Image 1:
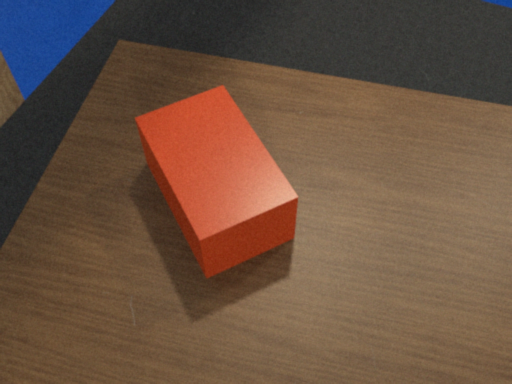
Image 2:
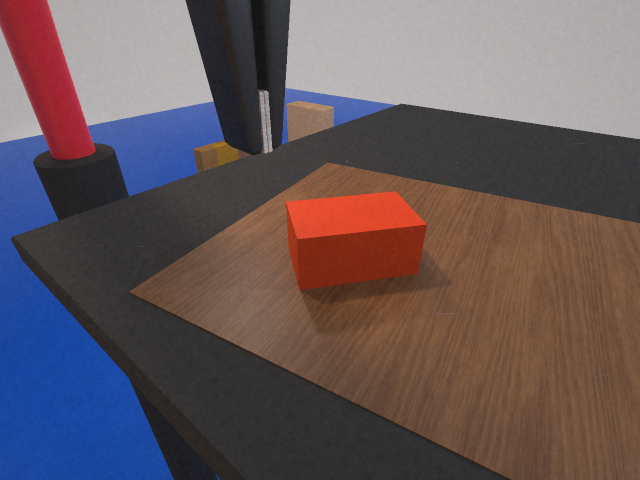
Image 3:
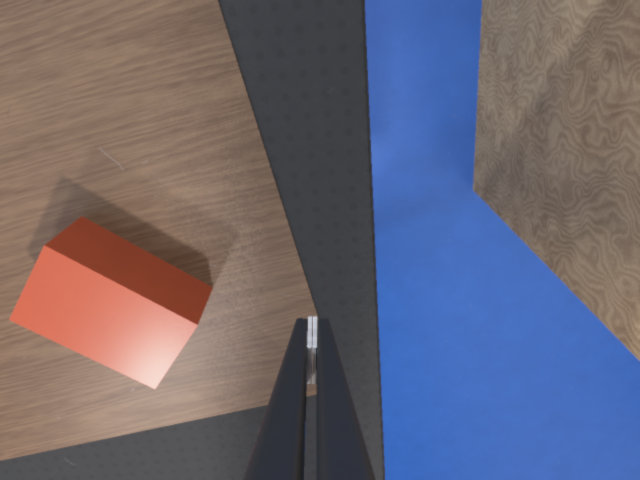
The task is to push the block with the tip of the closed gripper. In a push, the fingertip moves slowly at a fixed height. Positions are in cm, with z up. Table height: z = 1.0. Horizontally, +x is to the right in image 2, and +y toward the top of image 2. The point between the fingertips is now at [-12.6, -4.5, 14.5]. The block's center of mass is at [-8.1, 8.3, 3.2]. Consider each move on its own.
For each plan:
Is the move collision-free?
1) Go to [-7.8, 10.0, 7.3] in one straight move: Yes
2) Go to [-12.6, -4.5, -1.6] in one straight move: No
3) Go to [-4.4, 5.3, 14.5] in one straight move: Yes
